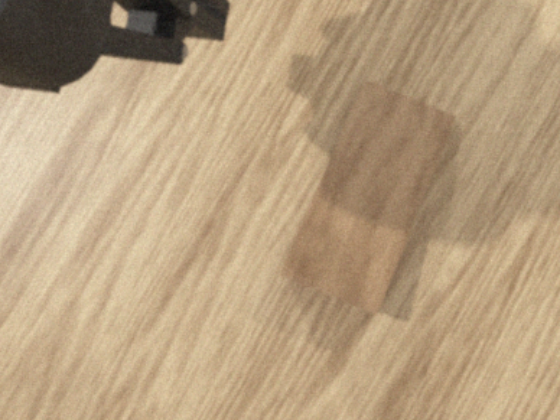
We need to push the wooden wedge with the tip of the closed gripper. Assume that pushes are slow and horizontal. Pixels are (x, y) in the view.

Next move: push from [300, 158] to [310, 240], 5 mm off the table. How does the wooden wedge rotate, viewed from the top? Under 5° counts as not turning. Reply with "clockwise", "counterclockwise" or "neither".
counterclockwise
